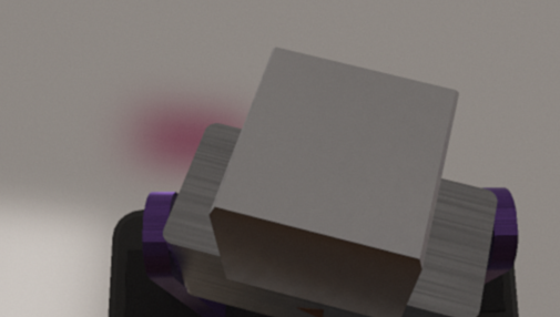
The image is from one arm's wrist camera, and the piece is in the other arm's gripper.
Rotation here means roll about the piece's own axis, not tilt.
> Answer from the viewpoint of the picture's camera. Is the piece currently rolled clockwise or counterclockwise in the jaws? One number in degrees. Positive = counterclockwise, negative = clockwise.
-17
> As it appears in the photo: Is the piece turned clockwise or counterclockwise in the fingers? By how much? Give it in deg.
clockwise, 17°
